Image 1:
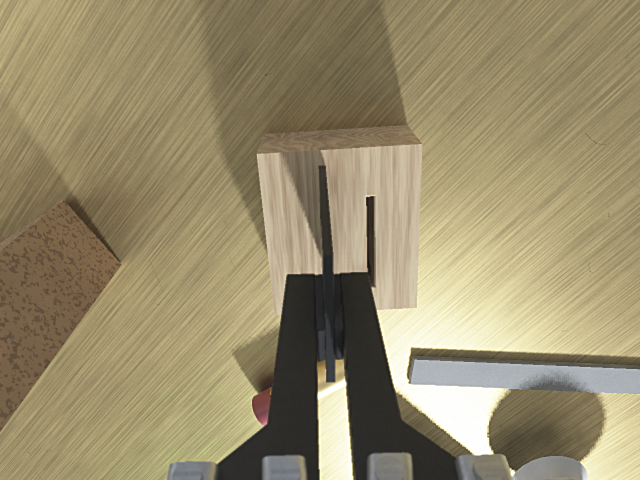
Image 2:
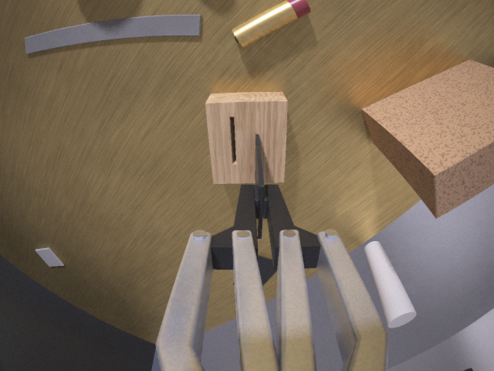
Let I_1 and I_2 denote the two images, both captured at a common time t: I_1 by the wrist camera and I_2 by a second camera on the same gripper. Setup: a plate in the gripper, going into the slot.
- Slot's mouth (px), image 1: [370, 243]
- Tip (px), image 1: [323, 214]
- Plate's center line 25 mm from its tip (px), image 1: [325, 249]
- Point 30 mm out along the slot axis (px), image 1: [382, 290]
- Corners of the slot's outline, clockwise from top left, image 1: [366, 196], [374, 196], [374, 286], [367, 286]
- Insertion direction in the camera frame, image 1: [0.00, -0.43, 0.90]
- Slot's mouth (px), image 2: [233, 141]
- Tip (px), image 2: [256, 156]
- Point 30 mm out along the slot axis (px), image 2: [230, 163]
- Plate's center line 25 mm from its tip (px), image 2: [258, 176]
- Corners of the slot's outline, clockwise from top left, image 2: [230, 117], [234, 117], [236, 163], [232, 163]
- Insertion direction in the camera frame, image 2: [0.00, -0.55, 0.83]
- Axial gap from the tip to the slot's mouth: 0.1 mm
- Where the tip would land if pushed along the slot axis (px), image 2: [256, 156]
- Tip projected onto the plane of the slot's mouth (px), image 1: [323, 214]

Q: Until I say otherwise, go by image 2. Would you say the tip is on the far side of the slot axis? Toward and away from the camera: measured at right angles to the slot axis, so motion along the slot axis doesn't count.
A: Yes

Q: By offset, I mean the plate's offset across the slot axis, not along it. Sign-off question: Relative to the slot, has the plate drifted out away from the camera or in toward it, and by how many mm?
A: Out away from the camera, 10.8 mm
